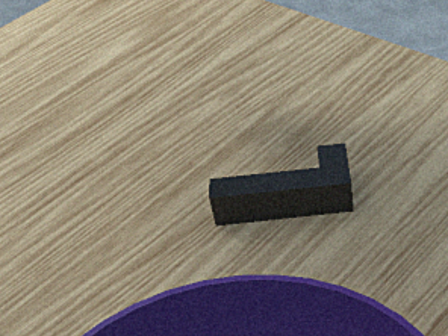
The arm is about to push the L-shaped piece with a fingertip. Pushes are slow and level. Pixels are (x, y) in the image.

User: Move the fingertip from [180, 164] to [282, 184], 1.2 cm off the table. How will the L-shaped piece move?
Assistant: It slides, and turns counterclockwise by about 10° (seen from above).
